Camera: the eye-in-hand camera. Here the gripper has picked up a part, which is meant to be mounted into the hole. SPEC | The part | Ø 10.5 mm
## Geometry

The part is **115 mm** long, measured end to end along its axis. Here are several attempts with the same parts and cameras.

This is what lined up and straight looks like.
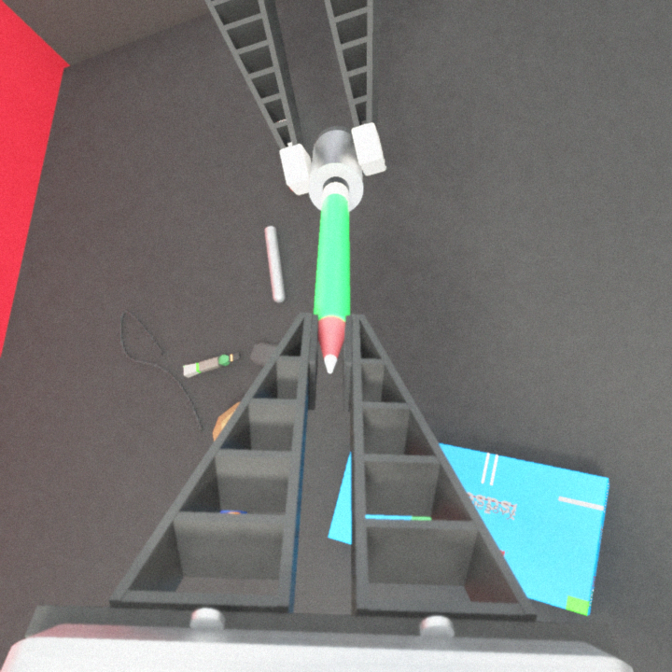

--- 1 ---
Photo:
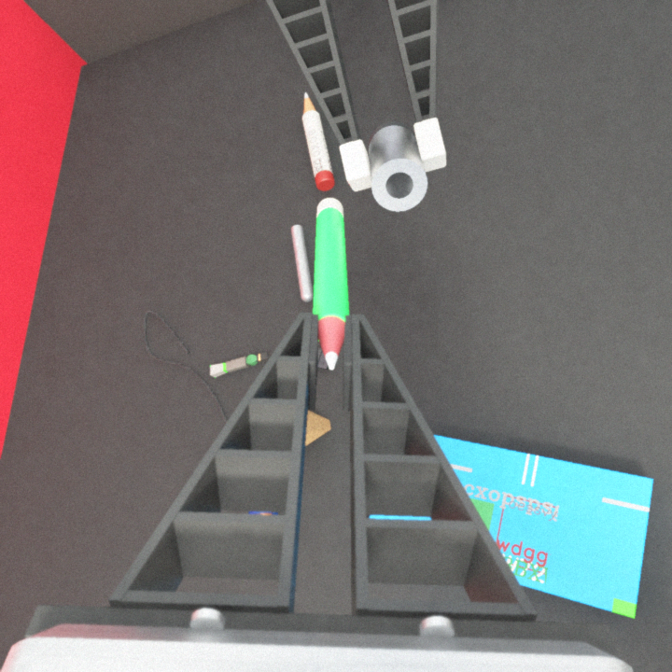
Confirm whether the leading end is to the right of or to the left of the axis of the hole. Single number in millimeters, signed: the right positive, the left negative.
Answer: -28.5

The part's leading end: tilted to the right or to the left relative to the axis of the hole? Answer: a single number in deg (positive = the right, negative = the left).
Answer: -2

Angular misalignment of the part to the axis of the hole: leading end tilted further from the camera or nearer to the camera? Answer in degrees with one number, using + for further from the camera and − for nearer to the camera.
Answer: 4
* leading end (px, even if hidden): (330, 209)
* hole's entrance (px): (399, 185)
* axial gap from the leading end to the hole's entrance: 1.8 mm

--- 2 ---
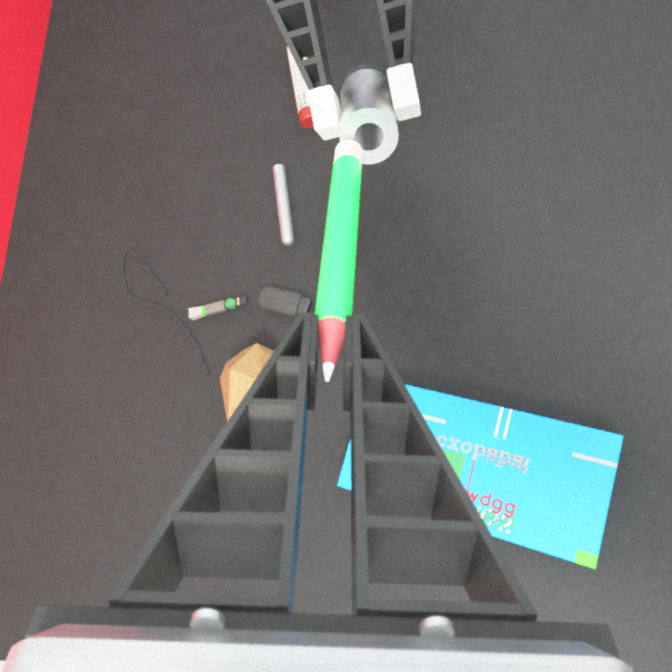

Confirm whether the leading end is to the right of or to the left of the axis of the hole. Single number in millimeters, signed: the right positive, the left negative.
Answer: -7.7

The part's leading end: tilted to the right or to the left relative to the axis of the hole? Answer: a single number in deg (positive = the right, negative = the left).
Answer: 3

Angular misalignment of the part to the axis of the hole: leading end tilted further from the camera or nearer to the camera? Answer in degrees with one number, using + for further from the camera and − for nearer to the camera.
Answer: -5
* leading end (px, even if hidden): (349, 150)
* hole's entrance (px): (368, 136)
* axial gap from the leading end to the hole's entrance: 0.6 mm

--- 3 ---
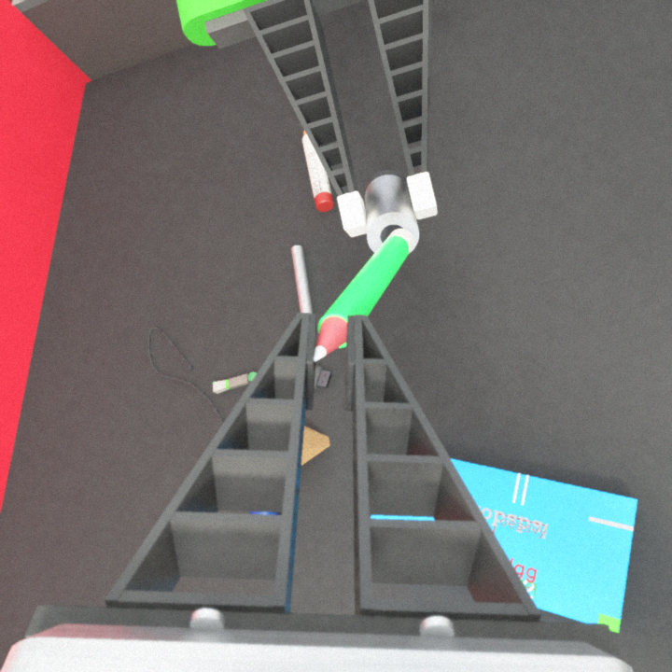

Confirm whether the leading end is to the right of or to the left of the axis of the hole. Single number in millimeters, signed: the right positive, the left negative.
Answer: 3.3

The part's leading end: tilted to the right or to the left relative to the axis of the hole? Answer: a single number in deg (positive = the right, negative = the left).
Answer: 13

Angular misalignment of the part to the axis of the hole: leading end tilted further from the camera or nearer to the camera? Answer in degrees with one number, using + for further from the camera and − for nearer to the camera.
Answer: 14
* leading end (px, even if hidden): (401, 240)
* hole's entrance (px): (393, 236)
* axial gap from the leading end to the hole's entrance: 11.5 mm

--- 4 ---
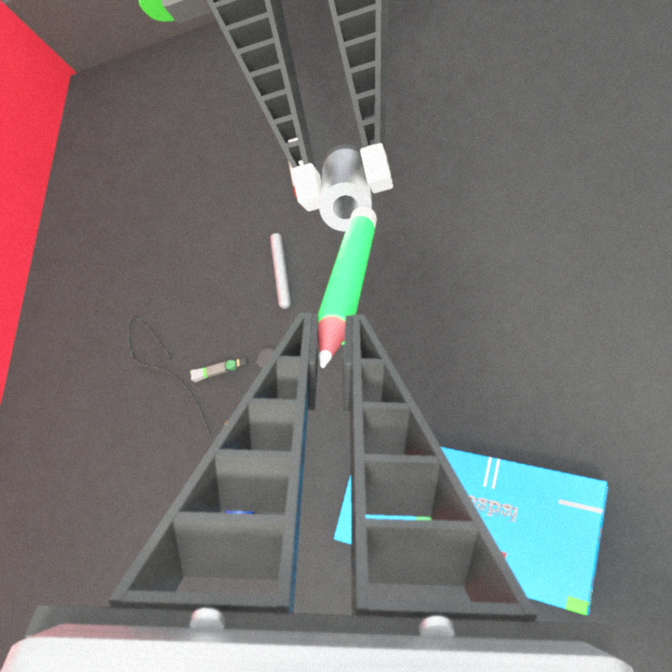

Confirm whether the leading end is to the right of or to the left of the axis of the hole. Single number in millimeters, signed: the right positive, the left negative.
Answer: 7.5

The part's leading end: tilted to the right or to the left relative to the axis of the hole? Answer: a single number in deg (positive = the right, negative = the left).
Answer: 6

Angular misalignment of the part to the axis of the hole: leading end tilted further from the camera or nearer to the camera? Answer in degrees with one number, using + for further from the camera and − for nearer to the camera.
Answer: 6
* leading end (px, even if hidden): (363, 218)
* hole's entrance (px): (345, 207)
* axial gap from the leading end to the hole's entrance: 12.8 mm

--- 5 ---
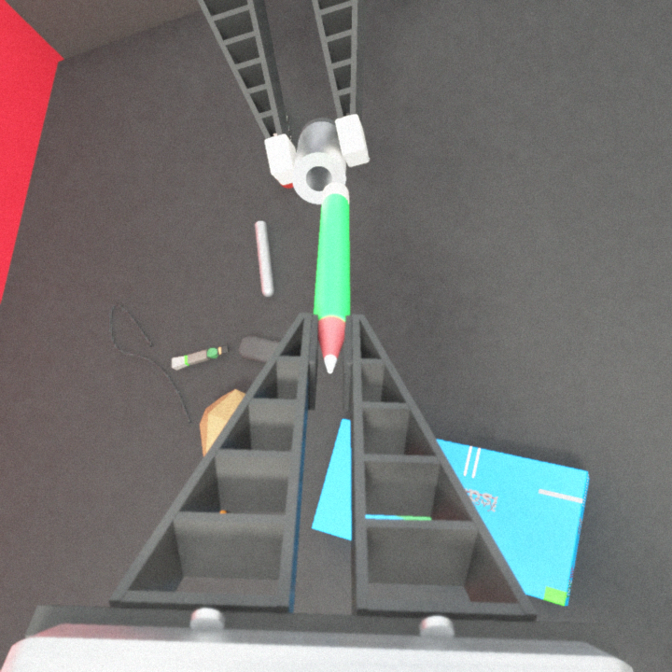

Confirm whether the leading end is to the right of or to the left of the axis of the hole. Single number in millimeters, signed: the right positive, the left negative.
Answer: 7.2

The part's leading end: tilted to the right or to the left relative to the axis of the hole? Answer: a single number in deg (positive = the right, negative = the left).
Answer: 0

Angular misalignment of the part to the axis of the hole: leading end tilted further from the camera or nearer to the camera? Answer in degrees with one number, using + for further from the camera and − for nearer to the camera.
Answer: 0
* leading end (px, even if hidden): (335, 194)
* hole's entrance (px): (318, 178)
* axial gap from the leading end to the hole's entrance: 11.6 mm

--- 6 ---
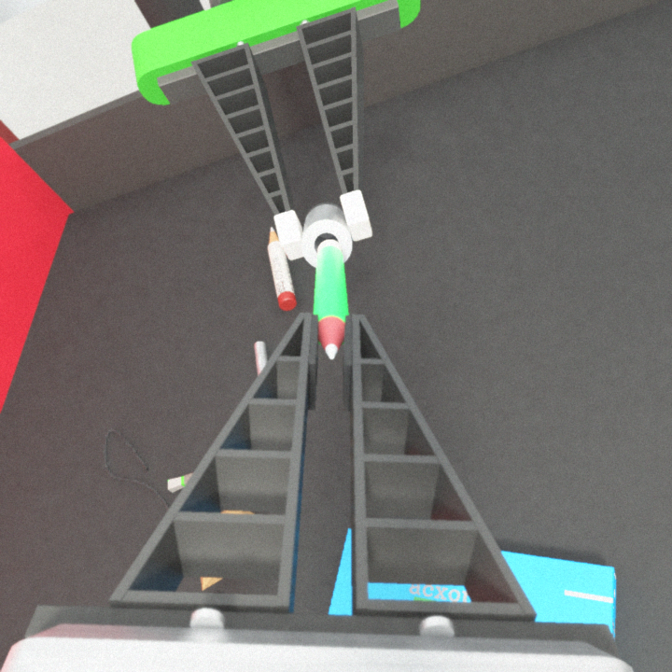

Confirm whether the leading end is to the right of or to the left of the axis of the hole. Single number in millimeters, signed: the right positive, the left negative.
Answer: 1.4

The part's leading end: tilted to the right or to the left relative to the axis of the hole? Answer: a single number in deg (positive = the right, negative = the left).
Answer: 0

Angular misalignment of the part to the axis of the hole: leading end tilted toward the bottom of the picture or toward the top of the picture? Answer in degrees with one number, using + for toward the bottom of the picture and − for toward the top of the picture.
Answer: 0
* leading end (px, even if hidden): (330, 251)
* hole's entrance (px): (326, 245)

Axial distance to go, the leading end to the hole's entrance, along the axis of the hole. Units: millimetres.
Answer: Hard to tell when looking along the axis: probably 3 to 33 mm. A look from the side would help.

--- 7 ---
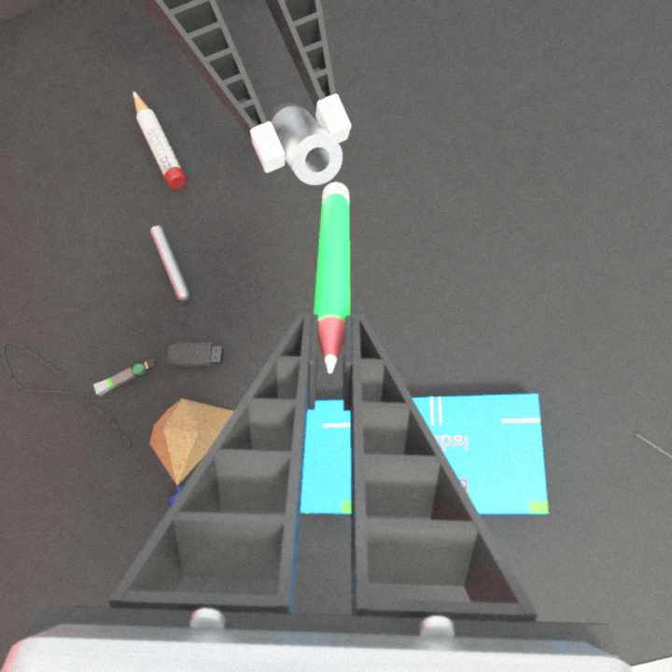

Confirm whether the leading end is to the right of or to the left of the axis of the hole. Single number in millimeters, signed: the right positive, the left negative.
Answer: 0.2

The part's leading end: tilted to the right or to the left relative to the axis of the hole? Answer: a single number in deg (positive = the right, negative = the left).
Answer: 19
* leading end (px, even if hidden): (335, 194)
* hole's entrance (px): (317, 159)
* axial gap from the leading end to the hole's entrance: 24.4 mm
